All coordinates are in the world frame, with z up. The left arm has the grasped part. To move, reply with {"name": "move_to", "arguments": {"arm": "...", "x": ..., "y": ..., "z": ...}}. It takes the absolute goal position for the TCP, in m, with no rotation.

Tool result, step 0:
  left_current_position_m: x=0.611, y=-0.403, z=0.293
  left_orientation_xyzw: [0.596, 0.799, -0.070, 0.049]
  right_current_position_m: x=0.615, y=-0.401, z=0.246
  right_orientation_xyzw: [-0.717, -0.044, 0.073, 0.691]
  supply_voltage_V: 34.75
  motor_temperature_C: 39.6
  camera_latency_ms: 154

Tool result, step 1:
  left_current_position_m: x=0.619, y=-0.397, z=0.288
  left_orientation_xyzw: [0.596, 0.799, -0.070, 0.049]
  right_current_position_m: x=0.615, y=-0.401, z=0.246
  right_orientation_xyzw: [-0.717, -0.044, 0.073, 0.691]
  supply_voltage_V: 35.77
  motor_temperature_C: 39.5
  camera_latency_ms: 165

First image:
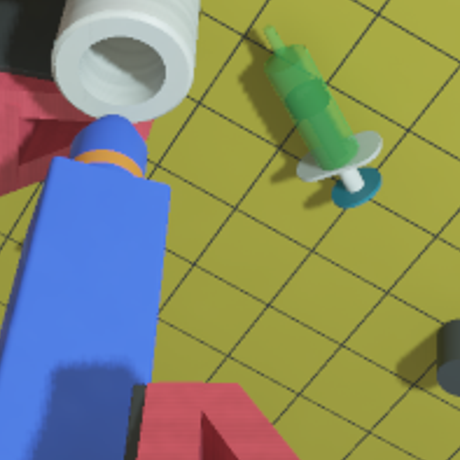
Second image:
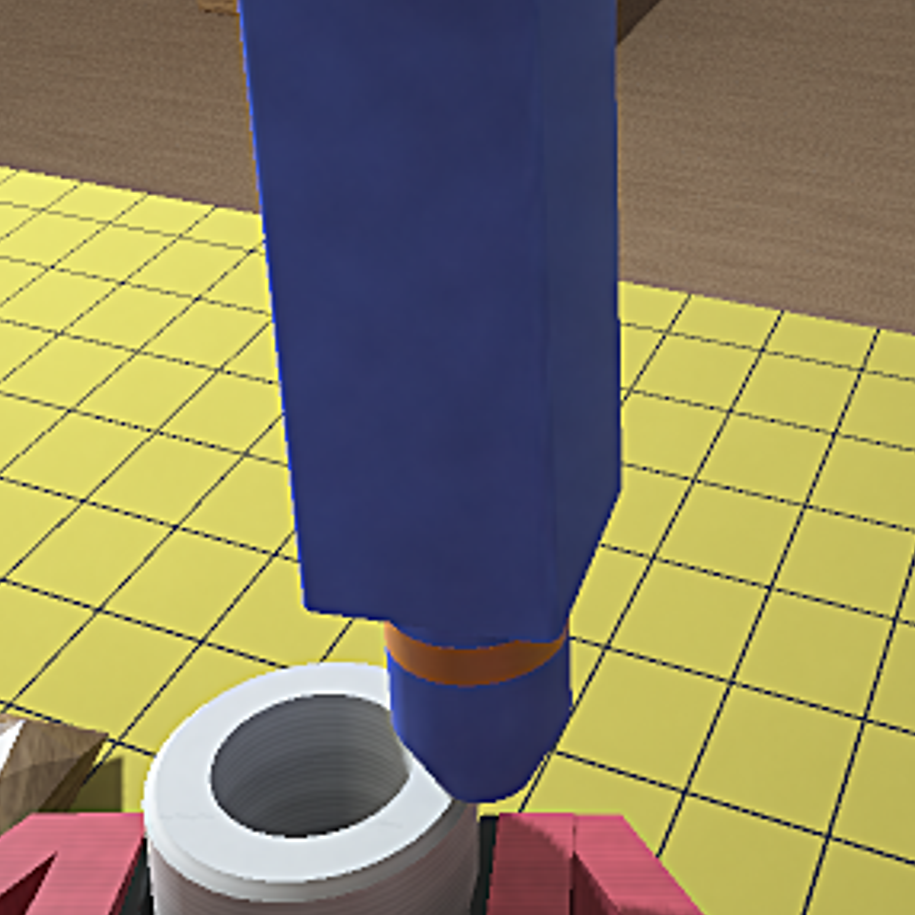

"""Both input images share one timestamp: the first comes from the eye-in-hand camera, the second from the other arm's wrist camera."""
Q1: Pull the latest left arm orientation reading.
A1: [0.596, 0.799, -0.070, 0.049]

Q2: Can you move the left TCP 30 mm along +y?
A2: {"name": "move_to", "arguments": {"arm": "left", "x": 0.619, "y": -0.367, "z": 0.288}}
